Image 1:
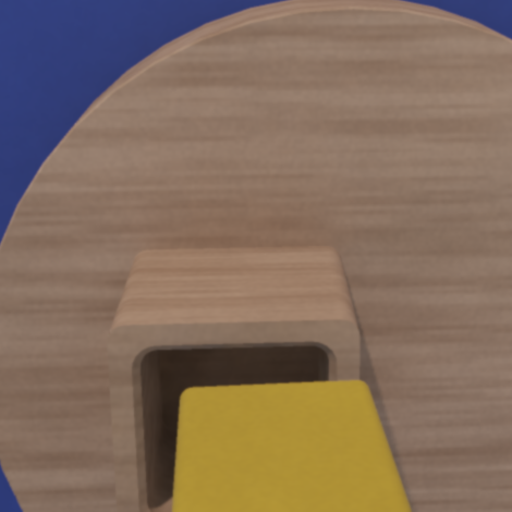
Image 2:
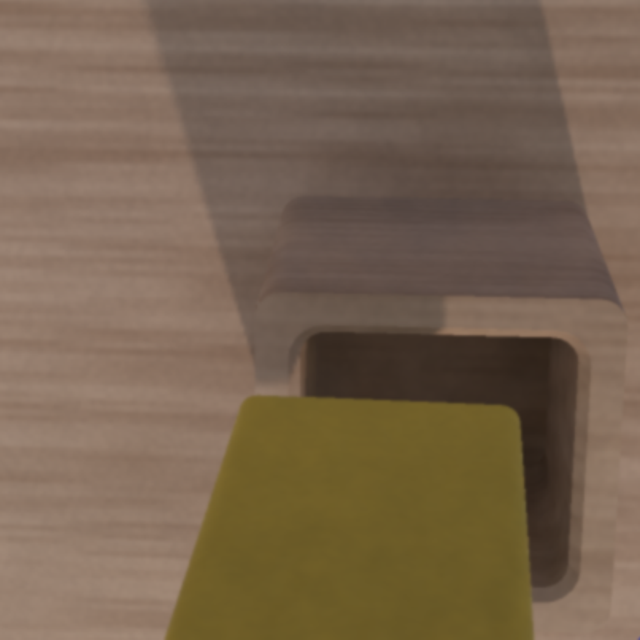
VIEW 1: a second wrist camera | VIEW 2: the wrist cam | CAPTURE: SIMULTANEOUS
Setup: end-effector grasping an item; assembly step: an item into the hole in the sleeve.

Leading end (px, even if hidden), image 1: (276, 466)
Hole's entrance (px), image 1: (236, 436)
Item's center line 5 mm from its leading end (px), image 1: (279, 490)
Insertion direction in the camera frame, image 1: [-0.07, -0.27, 0.96]
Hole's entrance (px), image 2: (436, 466)
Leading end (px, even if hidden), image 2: (377, 519)
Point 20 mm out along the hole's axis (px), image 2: (441, 610)
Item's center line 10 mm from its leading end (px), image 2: (368, 598)
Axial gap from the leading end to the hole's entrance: 7.5 mm
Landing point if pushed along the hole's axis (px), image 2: (379, 471)
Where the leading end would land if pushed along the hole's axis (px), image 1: (274, 431)
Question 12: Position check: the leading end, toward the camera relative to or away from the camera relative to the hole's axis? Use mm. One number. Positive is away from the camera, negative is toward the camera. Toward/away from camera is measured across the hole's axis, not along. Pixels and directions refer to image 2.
0.4
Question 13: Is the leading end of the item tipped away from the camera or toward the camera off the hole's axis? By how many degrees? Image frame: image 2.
Toward, 2 degrees
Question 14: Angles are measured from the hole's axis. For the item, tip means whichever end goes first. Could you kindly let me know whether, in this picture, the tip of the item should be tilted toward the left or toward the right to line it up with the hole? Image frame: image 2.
The tip should be tilted toward the left.
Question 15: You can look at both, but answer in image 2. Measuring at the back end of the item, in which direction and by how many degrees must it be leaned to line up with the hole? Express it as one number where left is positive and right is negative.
-2°
